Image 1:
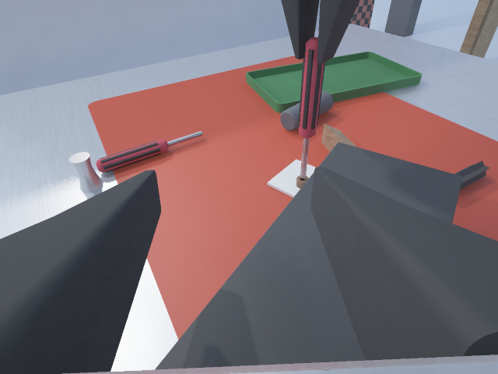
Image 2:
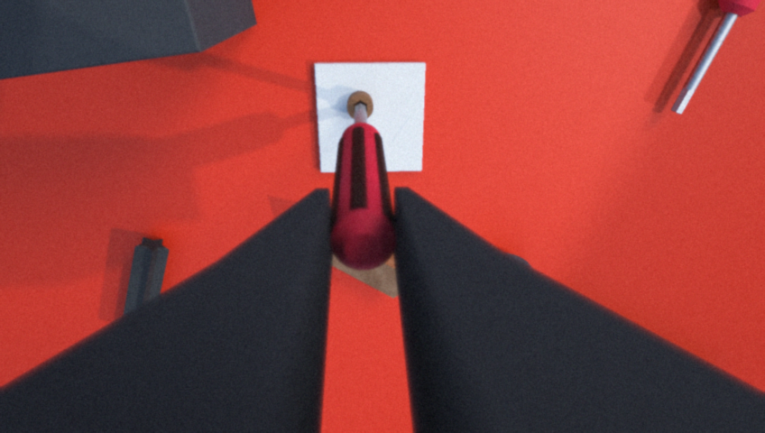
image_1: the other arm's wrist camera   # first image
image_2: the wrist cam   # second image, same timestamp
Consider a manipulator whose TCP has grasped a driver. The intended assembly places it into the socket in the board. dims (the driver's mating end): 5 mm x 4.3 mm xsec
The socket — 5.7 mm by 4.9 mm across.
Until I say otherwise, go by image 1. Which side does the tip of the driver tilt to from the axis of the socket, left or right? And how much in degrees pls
0 degrees
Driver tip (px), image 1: (302, 176)
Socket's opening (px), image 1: (302, 178)
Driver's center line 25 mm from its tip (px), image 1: (305, 153)
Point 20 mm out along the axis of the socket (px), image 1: (304, 160)
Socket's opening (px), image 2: (360, 107)
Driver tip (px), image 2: (360, 109)
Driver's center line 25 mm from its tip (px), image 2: (360, 126)
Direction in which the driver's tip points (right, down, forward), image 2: [-0.05, -0.44, 0.90]
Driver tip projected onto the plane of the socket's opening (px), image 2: (360, 107)
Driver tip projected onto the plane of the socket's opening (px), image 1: (302, 178)
